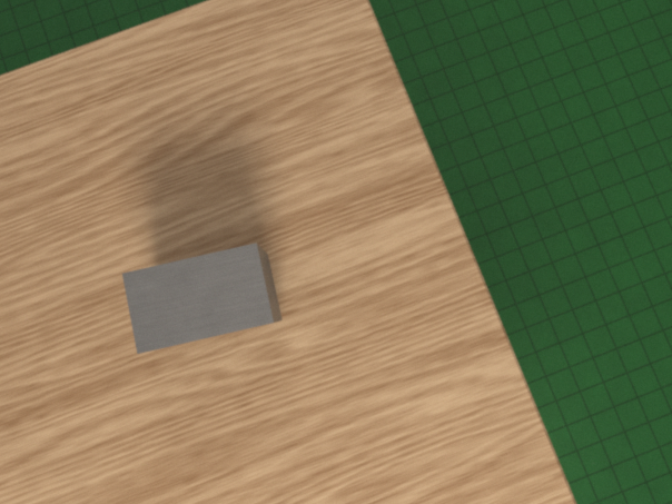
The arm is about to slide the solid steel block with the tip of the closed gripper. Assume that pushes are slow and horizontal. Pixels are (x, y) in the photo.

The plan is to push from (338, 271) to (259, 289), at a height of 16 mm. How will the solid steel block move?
It slides along with almost no turn.
